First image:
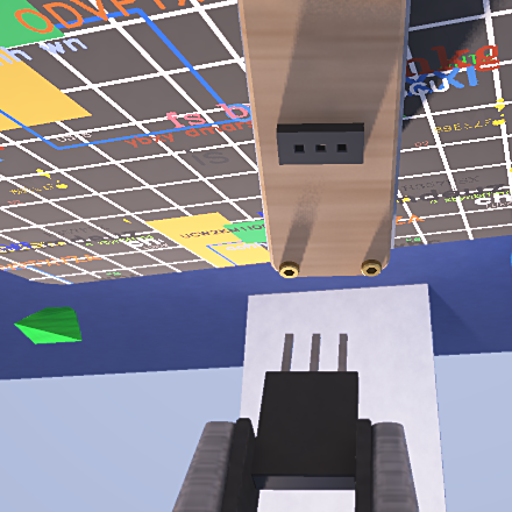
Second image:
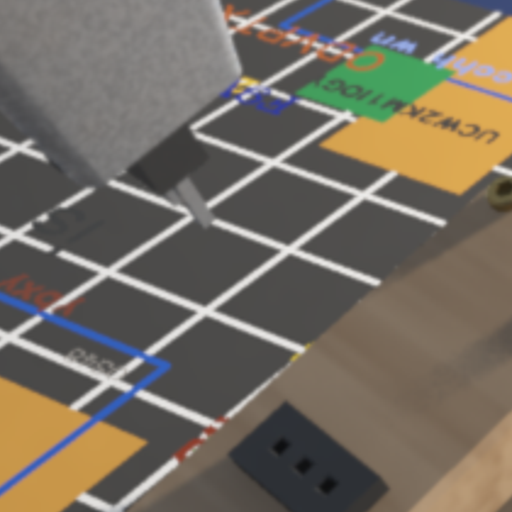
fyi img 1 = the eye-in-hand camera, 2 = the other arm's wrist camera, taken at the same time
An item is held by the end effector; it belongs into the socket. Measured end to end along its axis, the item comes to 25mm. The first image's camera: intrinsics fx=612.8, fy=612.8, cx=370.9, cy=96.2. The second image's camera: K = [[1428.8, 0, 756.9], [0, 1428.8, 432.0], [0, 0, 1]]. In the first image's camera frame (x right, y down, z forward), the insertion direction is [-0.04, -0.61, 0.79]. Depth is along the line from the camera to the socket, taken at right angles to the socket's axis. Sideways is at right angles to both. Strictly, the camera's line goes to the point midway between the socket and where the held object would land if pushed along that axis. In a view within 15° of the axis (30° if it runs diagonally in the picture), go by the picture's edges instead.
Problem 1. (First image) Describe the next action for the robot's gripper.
Tilt the item's tail end 3° right, pivoting on its tip. Move the item 7.6 mm closer to the camera. Then guide it straight in.
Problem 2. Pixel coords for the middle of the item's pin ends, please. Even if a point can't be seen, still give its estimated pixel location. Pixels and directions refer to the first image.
[316, 335]
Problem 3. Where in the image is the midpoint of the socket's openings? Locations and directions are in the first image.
[320, 148]
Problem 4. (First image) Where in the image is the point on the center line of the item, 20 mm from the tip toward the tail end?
[307, 449]
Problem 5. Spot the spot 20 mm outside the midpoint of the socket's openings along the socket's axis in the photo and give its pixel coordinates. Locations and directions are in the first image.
[318, 211]
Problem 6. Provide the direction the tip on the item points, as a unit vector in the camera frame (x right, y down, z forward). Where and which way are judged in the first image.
[0.00, -0.62, 0.78]
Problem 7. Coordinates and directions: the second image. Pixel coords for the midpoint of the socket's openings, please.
[302, 465]
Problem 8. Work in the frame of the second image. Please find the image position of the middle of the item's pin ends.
[176, 199]
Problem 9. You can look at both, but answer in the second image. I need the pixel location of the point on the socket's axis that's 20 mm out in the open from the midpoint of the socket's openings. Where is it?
[229, 377]
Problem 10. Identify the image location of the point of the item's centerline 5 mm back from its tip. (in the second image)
[154, 167]
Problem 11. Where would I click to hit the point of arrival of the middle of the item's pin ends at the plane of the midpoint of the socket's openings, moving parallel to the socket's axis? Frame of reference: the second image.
[346, 424]
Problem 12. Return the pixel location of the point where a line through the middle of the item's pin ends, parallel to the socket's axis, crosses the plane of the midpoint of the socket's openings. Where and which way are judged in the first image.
[321, 171]
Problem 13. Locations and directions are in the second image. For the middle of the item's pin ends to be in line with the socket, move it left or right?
Left
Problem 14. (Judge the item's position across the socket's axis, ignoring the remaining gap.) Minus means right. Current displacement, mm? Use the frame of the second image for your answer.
-7.5 mm
